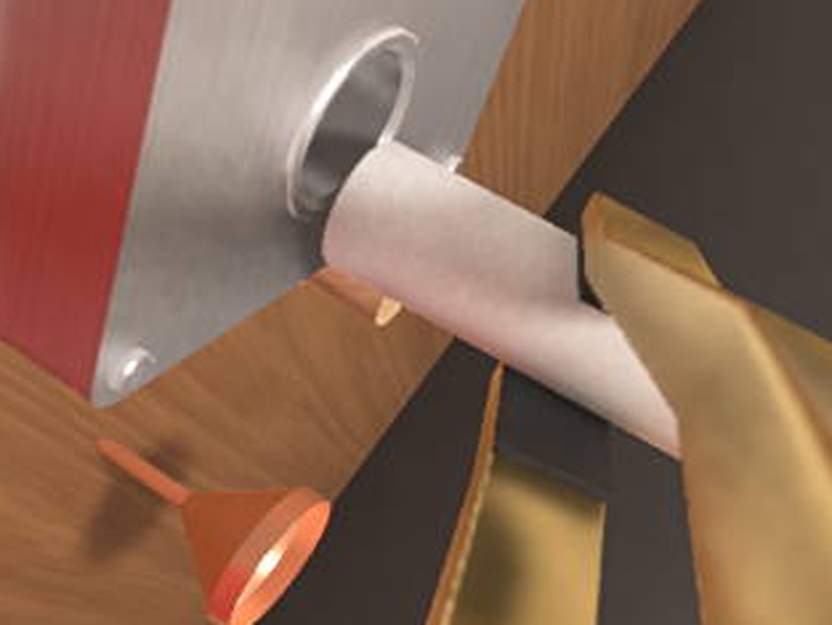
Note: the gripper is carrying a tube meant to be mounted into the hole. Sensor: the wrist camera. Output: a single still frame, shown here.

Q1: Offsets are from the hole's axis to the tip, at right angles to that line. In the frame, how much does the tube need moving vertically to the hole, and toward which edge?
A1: 8.2 mm, toward the top edge

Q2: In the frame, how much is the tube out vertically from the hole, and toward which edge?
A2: 8.2 mm, toward the bottom edge

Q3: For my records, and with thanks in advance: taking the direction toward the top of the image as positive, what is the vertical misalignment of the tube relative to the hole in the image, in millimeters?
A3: -8.2 mm

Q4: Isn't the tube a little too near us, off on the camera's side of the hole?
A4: No

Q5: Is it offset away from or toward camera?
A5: Away

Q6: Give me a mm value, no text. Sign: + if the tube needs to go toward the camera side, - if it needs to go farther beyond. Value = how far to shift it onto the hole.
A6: 8.0

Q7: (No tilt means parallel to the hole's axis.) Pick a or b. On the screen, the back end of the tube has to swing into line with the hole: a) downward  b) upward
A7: a
